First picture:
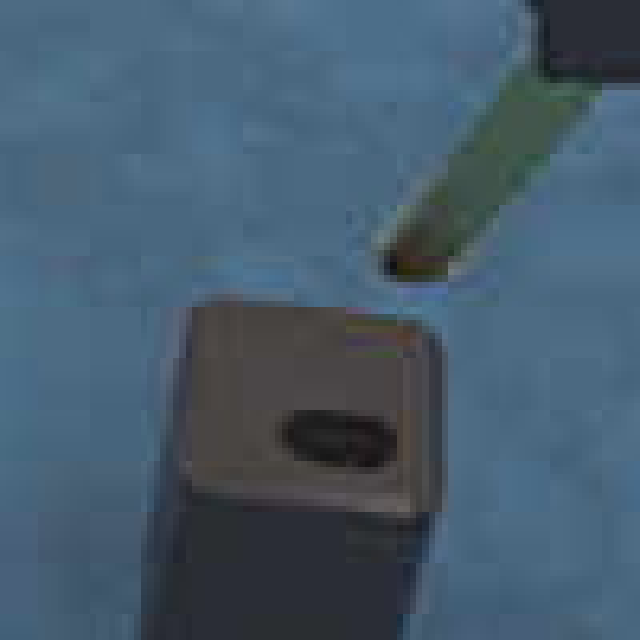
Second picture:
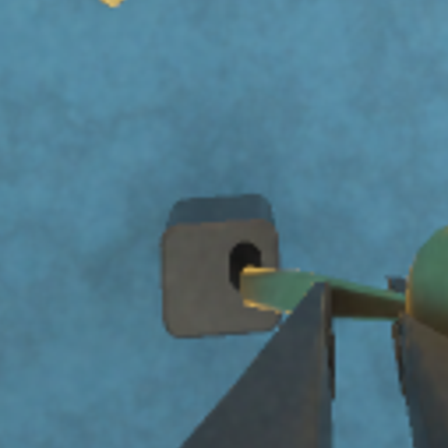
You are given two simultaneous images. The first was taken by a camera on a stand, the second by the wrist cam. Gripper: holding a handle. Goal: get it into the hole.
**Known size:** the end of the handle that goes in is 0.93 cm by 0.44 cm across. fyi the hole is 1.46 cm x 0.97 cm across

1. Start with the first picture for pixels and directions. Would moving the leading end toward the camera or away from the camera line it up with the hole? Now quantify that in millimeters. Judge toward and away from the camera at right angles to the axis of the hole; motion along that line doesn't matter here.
toward, 1 mm
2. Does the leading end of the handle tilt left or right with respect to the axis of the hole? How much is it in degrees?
left, 13°
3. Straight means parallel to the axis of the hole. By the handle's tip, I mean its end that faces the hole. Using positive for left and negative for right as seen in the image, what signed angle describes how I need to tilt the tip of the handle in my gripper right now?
-13°
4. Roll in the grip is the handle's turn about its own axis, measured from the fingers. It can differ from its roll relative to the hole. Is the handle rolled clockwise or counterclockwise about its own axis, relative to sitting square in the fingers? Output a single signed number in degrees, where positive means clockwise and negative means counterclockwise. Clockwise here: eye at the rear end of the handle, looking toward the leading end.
-1
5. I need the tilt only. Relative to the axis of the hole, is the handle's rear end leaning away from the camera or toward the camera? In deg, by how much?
toward, 17°
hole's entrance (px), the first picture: (339, 438)
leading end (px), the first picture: (402, 272)
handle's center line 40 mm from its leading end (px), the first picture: (536, 109)
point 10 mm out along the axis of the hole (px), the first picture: (352, 382)
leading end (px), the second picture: (245, 285)
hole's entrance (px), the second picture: (245, 267)
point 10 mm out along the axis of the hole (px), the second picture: (246, 276)
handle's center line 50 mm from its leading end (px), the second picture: (321, 296)
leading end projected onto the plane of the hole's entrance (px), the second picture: (243, 258)
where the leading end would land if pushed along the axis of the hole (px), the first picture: (360, 438)
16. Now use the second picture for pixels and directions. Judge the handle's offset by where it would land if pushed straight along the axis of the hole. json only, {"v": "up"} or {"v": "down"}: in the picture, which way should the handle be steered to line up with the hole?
{"v": "down"}
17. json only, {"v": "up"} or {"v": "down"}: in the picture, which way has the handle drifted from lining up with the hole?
{"v": "up"}
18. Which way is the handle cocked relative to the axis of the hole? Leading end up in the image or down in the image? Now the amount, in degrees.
down, 12°
